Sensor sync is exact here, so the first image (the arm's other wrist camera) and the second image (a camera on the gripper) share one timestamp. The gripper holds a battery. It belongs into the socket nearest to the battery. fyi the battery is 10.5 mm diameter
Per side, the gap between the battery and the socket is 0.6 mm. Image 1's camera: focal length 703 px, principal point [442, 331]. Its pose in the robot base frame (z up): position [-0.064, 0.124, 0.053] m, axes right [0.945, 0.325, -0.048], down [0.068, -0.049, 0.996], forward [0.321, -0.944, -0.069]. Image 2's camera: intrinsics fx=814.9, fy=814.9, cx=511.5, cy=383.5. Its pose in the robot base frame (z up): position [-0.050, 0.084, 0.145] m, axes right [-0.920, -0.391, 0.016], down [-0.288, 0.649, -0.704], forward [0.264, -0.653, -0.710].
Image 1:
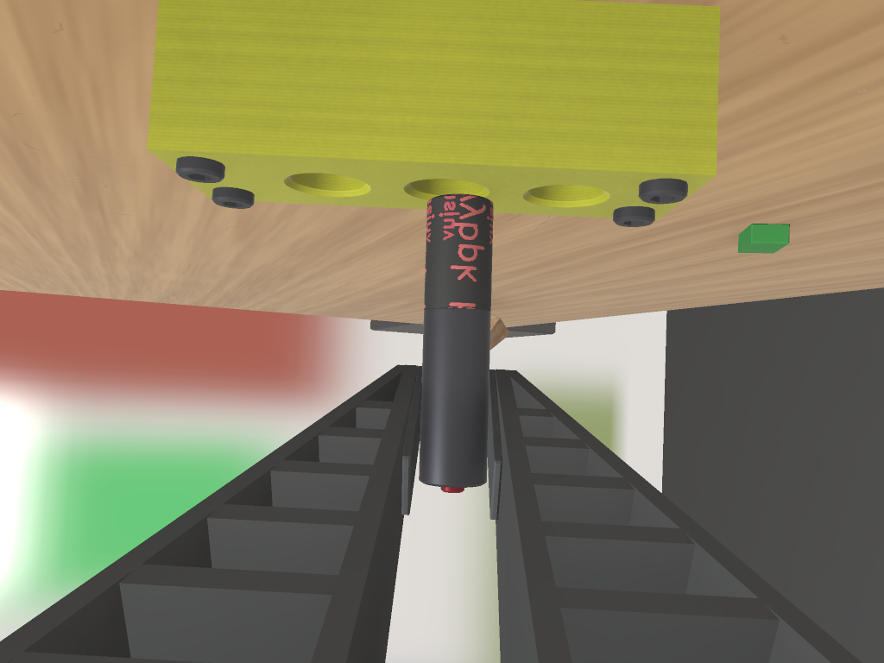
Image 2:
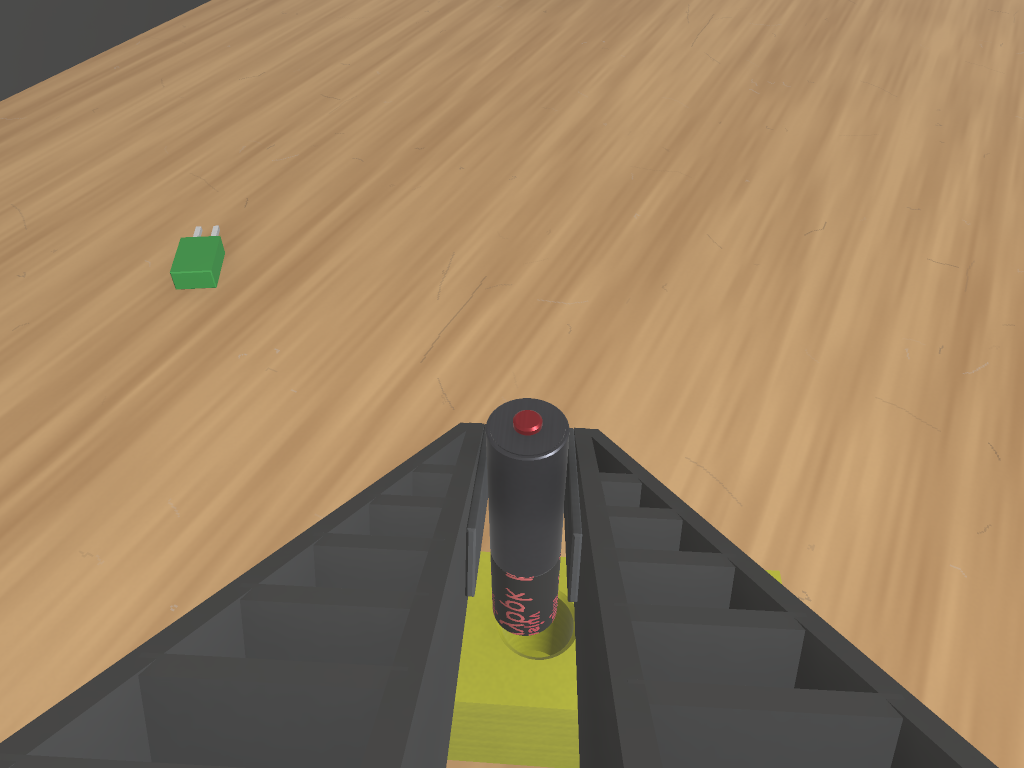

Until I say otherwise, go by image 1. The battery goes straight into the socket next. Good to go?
No. Shift the battery 2 mm left and 2 mm towards the camera. Then guide it straight in.
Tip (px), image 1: [460, 201]
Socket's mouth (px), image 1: [446, 191]
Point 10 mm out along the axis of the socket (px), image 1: [443, 254]
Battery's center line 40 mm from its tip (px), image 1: [453, 456]
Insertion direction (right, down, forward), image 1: [0.05, -1.00, 0.07]
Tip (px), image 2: [524, 607]
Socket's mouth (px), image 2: [537, 620]
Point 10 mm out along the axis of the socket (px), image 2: [540, 588]
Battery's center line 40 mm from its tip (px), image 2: [527, 447]
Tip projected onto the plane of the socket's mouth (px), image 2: [524, 610]
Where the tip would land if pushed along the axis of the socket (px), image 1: [460, 194]
